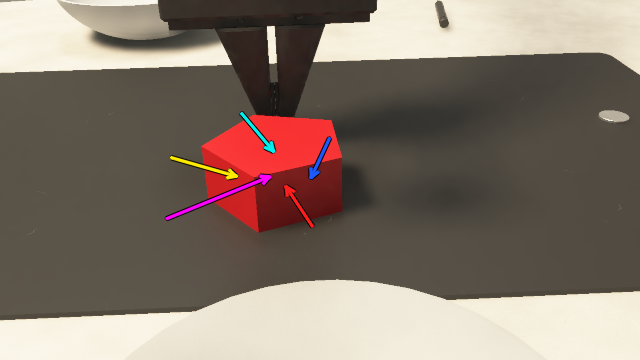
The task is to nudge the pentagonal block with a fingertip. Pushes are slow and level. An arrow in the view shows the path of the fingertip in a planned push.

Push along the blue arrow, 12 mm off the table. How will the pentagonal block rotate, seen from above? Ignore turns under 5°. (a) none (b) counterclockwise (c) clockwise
c
